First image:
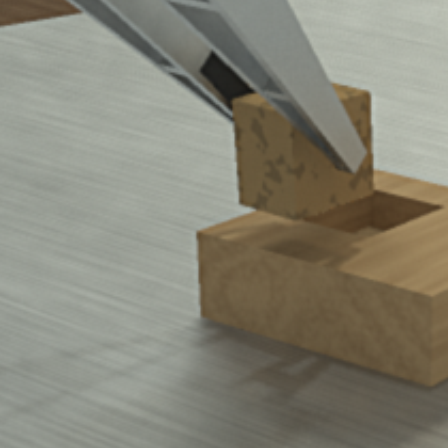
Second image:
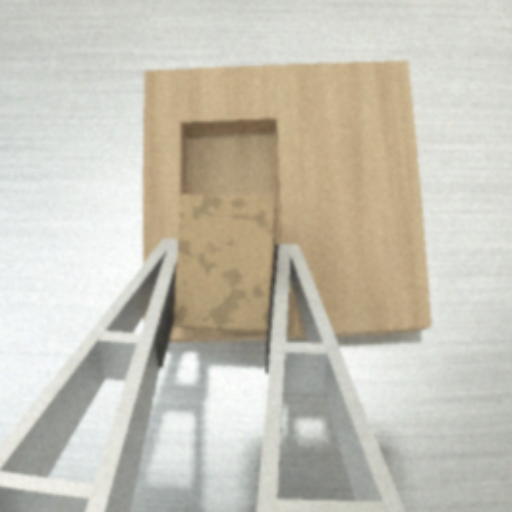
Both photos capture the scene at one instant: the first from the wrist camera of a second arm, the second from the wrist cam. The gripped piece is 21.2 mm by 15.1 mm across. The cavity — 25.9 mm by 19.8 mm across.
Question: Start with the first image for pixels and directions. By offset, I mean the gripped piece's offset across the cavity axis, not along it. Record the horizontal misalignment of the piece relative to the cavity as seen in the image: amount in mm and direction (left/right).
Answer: 12 mm left
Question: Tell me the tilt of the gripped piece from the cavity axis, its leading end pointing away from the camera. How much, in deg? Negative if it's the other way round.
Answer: 1
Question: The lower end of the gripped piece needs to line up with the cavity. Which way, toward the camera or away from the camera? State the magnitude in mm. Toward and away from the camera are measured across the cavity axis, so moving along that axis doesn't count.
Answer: 16 mm away
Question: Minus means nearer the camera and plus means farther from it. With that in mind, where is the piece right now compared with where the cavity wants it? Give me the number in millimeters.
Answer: -16 mm
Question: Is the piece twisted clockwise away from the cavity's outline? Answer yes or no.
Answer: Yes
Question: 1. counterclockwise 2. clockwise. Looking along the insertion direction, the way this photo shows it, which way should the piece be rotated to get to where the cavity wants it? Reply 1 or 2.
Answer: 1
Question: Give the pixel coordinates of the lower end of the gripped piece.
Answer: [307, 199]
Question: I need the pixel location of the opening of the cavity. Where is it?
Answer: [369, 212]
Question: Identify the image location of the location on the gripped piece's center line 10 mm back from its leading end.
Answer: [305, 149]
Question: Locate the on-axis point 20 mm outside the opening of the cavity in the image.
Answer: [368, 116]
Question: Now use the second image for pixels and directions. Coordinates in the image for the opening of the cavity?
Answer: [230, 181]
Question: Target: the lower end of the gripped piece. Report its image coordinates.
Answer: [234, 275]
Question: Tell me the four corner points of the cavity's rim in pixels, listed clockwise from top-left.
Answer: [180, 122], [277, 118], [282, 242], [181, 246]
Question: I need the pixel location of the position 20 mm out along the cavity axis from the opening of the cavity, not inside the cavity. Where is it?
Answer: [222, 151]
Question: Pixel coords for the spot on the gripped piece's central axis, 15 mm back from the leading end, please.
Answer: [226, 265]
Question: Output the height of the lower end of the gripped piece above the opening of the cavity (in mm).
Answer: 8
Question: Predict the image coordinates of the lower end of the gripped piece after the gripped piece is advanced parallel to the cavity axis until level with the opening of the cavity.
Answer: [236, 280]
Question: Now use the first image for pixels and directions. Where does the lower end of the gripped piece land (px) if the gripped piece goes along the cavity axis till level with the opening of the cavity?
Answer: [308, 237]
